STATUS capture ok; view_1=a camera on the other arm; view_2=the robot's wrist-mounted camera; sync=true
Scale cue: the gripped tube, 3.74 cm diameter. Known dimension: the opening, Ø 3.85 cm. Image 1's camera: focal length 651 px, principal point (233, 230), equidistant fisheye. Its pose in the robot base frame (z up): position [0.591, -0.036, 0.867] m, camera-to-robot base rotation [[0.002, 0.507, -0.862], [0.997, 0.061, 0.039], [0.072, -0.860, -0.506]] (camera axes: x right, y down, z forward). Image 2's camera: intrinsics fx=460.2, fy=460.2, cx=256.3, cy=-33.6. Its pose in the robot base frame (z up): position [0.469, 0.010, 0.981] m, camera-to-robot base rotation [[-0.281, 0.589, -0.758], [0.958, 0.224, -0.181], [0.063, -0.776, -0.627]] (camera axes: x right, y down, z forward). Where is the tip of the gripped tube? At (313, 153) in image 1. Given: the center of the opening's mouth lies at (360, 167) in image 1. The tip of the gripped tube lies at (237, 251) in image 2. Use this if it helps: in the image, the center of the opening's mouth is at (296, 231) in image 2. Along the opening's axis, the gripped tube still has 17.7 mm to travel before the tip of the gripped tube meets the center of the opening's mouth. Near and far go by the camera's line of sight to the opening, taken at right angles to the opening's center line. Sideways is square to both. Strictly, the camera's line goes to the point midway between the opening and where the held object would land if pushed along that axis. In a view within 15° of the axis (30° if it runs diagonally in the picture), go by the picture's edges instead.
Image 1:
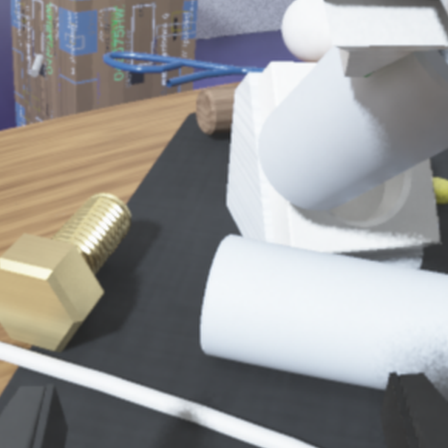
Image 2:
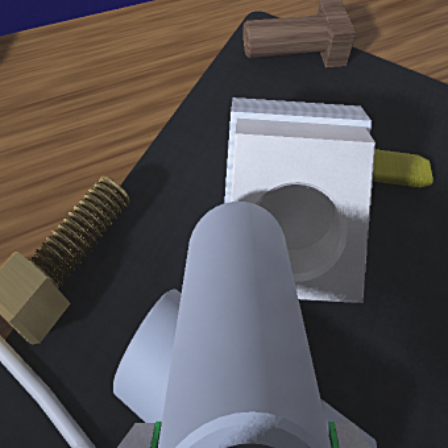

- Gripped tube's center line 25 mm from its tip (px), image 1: (347, 127)
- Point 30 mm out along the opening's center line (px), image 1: (399, 147)
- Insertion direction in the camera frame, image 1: [-0.24, 0.12, 0.96]
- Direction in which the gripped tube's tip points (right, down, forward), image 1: [-0.28, 0.19, 0.94]
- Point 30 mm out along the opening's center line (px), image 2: (305, 282)
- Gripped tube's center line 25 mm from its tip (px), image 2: (238, 295)
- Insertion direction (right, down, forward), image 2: [-0.01, -0.02, 1.00]
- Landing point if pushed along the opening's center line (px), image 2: (238, 224)
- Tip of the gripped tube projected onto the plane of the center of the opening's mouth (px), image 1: (294, 165)
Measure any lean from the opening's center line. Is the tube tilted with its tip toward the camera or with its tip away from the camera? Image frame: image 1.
It's tilted 4° with its tip toward the camera.
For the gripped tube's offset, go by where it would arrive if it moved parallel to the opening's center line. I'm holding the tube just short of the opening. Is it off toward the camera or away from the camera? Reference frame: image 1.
It's off toward the camera.
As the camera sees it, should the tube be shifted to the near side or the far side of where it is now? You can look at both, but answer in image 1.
the far side
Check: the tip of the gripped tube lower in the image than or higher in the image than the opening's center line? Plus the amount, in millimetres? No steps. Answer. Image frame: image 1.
Higher, 12 mm
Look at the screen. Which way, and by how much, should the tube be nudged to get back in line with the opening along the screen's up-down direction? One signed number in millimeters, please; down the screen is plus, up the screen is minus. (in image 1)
+12 mm
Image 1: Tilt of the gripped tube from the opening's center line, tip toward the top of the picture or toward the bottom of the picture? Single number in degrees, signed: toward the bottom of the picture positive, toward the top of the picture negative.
+2
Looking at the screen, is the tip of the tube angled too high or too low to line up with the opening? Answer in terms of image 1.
Too low
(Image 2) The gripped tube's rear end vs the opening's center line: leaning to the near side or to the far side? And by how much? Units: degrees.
Near side, 4°
